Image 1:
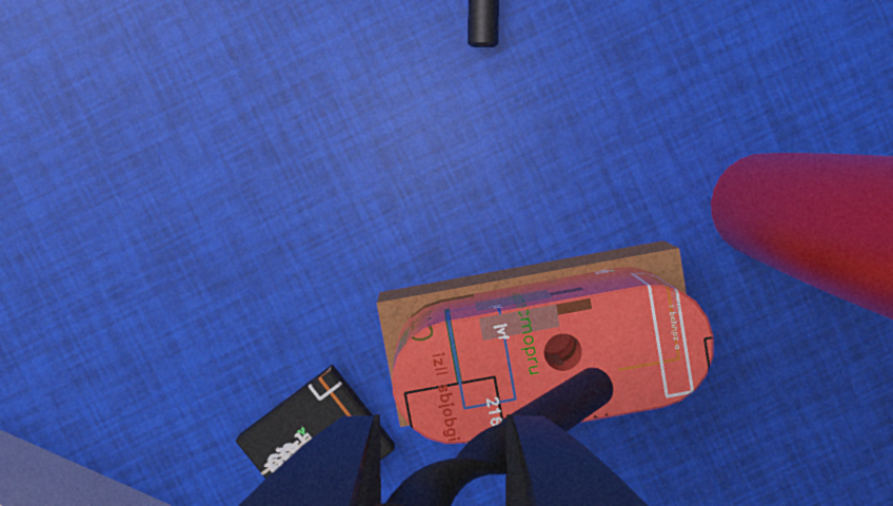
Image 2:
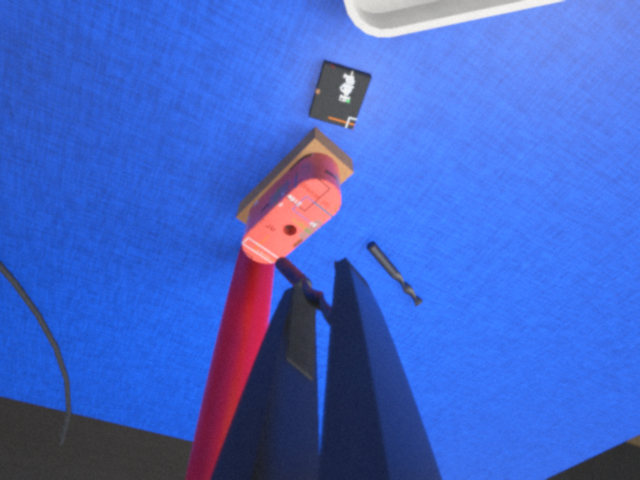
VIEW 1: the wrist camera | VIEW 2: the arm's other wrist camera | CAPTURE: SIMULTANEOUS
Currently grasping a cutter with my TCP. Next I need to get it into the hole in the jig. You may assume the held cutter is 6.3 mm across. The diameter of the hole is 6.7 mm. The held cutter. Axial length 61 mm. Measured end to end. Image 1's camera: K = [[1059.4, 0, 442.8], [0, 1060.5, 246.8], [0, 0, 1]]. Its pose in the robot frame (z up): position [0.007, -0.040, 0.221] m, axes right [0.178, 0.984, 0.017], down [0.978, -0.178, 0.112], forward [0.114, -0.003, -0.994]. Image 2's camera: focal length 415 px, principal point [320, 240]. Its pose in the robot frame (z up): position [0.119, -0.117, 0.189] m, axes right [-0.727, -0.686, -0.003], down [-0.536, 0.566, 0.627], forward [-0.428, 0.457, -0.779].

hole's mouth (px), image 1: [562, 352]
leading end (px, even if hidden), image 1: [596, 386]
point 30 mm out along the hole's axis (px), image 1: [589, 395]
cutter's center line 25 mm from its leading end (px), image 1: [524, 432]
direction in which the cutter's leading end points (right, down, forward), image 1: [0.51, -0.14, 0.85]
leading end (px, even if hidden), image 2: [281, 263]
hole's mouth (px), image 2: [289, 230]
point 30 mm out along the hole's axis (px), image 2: [285, 275]
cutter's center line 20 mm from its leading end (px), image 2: [297, 279]
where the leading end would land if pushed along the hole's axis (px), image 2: [285, 231]
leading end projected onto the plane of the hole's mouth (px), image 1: [576, 356]

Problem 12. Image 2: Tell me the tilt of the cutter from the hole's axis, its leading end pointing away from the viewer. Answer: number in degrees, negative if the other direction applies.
25

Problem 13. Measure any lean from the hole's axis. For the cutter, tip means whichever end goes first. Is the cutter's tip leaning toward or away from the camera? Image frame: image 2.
It's leaning away from the camera.

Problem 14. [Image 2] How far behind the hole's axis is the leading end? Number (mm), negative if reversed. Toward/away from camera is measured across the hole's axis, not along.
1.1

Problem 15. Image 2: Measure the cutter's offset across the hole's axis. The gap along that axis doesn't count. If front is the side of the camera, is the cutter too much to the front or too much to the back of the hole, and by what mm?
Too much to the back, 1.1 mm.

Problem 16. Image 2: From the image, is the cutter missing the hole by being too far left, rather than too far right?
Yes

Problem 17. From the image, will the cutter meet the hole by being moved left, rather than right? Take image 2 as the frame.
No
